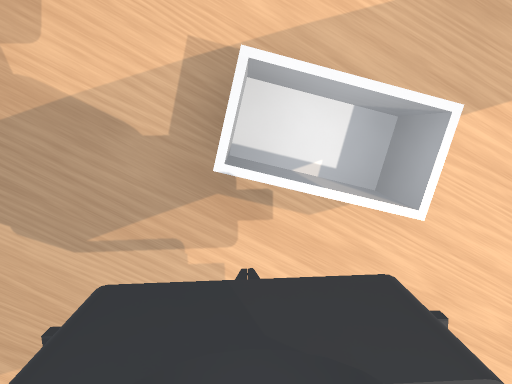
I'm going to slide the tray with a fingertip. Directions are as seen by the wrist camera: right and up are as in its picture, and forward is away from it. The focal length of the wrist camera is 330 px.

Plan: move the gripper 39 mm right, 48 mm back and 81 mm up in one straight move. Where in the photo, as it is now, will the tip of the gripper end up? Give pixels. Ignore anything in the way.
(360, 70)

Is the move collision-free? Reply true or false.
true

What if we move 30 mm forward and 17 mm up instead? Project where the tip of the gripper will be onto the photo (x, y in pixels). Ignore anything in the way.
(248, 232)

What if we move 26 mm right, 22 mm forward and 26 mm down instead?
(297, 315)

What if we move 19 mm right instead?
(287, 277)

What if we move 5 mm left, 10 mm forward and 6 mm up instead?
(237, 260)

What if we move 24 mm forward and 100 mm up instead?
(248, 82)

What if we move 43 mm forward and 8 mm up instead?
(249, 246)

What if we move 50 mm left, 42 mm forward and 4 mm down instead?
(166, 265)
